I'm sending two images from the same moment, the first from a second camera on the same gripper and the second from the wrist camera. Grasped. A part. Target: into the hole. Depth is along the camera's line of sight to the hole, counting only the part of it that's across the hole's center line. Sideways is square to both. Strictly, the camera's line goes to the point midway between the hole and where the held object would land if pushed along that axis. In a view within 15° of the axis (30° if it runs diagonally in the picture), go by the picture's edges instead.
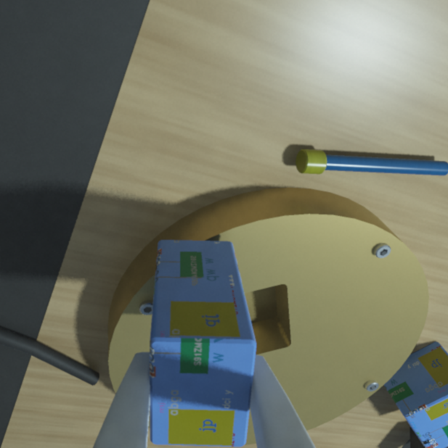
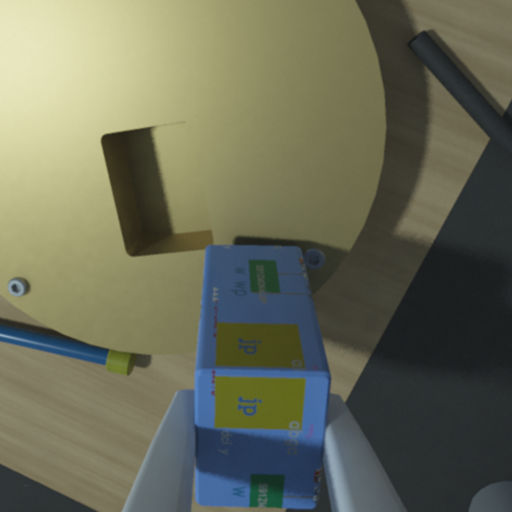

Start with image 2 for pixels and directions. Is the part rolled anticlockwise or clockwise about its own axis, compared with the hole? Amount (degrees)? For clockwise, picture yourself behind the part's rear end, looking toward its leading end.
12° clockwise
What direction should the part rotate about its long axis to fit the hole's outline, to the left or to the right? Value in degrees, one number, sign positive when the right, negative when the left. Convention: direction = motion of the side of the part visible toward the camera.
-12
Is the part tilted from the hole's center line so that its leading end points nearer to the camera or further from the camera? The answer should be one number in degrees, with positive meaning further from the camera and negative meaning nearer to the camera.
-3
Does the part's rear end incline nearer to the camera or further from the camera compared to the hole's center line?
Further
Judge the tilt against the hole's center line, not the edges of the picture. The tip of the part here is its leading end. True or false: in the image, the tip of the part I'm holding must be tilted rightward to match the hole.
True
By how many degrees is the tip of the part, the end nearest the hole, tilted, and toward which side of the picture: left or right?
11° to the left
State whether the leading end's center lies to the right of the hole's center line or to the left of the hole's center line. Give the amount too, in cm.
4.10 cm right
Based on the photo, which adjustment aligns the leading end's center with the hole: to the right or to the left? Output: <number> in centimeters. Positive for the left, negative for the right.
4.10
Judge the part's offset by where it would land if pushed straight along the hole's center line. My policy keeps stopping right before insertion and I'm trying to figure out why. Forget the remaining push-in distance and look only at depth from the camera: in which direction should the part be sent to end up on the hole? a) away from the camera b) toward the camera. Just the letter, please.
b
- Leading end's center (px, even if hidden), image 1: [193, 283]
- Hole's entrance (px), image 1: [257, 324]
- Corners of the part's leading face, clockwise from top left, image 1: [160, 240], [231, 242], [225, 323], [159, 322]
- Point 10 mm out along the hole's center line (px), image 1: [264, 342]
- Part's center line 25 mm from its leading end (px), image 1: [196, 329]
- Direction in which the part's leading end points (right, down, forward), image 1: [0.02, -0.35, 0.94]
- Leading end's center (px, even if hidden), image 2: [251, 300]
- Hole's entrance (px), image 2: [157, 191]
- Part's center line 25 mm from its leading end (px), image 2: [254, 358]
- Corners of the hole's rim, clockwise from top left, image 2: [98, 134], [190, 120], [215, 248], [127, 257]
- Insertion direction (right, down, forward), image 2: [0.18, -0.23, 0.96]
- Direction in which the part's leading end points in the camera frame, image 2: [0.02, -0.35, 0.94]
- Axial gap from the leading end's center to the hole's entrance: 0.45 cm
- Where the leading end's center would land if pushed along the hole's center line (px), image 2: [253, 294]
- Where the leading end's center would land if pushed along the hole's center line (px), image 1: [191, 275]
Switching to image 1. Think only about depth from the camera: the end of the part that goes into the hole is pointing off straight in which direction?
Away from the camera
